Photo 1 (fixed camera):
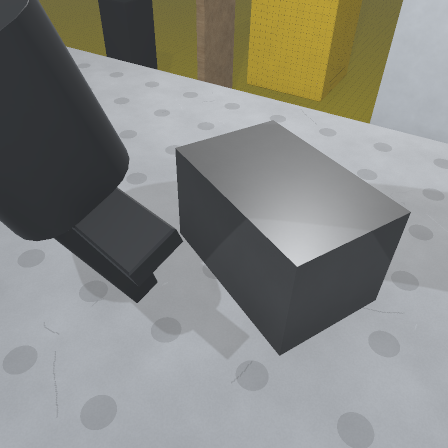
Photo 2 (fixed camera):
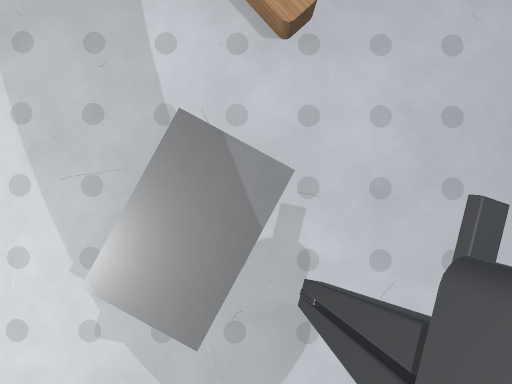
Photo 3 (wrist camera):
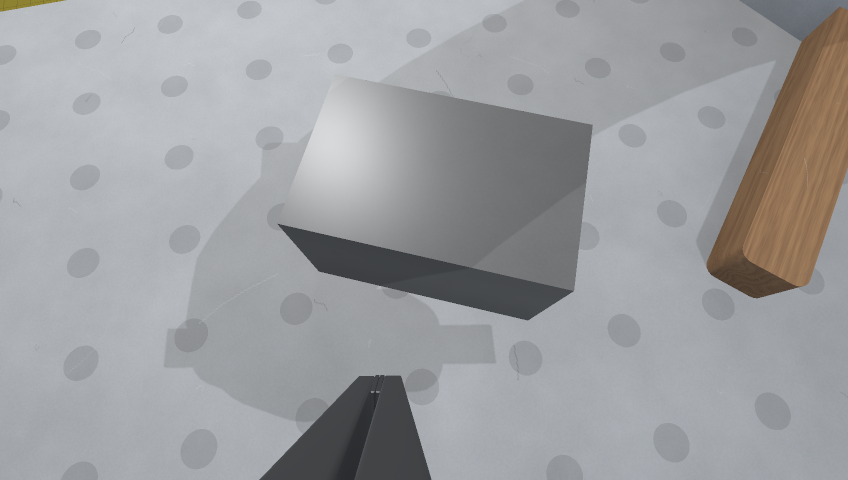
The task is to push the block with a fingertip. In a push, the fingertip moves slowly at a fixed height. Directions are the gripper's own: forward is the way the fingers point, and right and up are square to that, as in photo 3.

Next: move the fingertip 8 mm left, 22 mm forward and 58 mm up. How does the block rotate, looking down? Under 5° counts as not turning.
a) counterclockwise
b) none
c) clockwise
c

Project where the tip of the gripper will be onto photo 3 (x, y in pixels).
[366, 239]

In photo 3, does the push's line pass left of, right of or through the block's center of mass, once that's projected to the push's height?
Left of it
